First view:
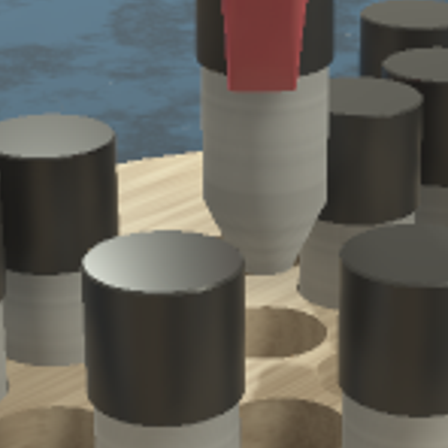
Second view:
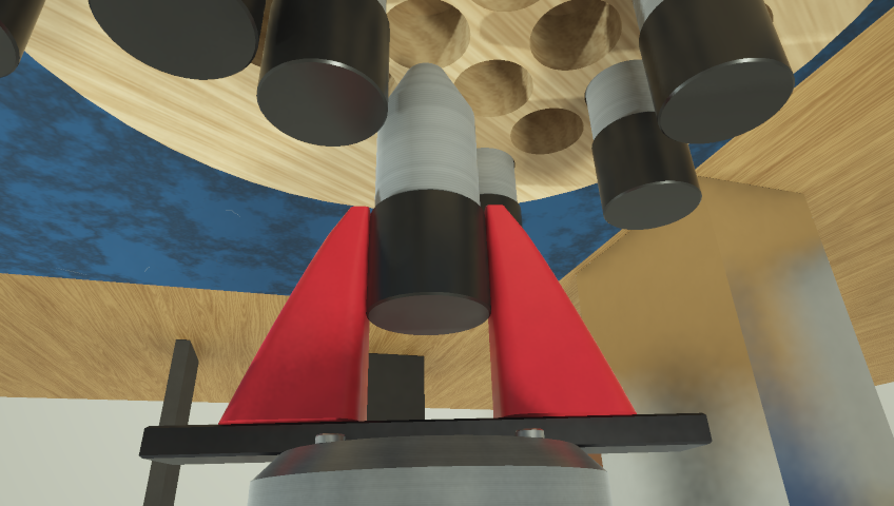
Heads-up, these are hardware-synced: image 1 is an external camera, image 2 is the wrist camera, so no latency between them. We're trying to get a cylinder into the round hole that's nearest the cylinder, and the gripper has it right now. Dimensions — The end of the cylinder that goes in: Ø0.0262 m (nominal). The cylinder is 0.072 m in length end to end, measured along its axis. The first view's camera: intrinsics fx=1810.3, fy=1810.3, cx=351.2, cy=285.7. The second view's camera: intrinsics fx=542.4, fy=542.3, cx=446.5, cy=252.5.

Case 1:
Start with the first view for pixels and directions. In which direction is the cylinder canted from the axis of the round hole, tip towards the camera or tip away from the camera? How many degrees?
0 degrees
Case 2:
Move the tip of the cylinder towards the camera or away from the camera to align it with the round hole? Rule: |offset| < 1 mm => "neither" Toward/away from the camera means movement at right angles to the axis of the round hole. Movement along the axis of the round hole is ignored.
neither
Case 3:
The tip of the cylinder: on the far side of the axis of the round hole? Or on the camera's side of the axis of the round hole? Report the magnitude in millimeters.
0.1 mm to the camera's side
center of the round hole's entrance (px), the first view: (265, 332)
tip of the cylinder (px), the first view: (265, 264)
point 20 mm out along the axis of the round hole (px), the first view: (265, 247)
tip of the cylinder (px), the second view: (425, 78)
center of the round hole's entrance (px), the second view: (424, 37)
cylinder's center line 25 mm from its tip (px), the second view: (426, 149)
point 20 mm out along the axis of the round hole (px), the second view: (425, 88)
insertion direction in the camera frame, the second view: [-0.03, -0.90, 0.44]
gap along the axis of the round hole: 16.1 mm
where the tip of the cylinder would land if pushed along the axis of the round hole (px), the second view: (425, 37)
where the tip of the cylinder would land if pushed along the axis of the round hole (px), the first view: (265, 332)
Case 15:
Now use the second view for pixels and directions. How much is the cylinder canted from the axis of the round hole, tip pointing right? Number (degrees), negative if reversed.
0
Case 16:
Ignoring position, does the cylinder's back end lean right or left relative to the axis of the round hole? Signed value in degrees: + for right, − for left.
0
